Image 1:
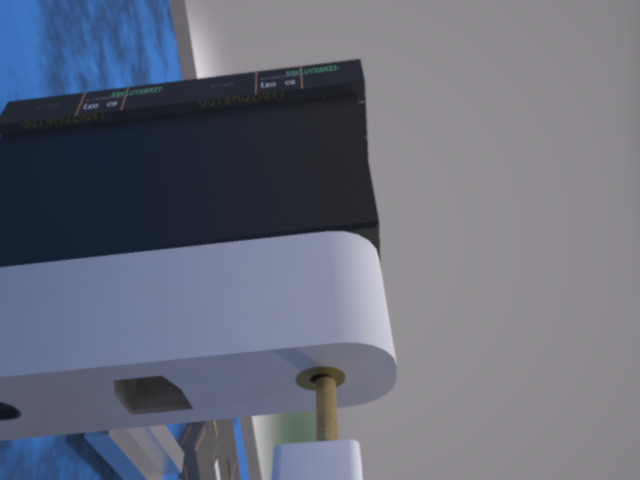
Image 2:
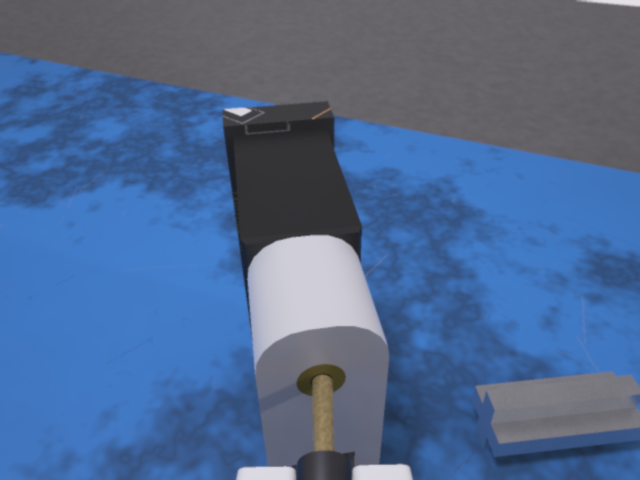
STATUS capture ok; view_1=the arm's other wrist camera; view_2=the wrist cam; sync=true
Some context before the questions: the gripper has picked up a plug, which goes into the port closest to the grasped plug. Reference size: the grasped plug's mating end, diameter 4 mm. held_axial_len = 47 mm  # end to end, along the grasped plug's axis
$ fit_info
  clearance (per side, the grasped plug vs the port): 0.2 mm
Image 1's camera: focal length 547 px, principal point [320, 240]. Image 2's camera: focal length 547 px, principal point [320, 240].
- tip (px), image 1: [325, 380]
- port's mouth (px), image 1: [320, 378]
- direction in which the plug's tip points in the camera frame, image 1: [-0.01, -0.64, 0.77]
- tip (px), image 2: [322, 378]
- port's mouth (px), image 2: [321, 380]
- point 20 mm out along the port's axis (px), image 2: [339, 473]
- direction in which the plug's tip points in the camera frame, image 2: [-0.01, -0.64, 0.77]
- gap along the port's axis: 0.4 mm
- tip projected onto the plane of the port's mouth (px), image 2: [322, 377]
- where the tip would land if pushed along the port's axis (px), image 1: [325, 378]
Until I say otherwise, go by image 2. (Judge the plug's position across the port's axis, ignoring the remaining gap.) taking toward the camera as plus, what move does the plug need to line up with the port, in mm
-0.9 mm
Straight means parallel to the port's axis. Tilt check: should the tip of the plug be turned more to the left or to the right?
left
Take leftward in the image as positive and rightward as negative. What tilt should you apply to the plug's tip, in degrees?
8.4°
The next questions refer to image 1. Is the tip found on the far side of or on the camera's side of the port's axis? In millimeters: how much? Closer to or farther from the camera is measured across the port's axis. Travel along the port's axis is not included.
0.1 mm to the far side
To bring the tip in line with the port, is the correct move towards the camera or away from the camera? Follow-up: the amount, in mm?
0.1 mm towards
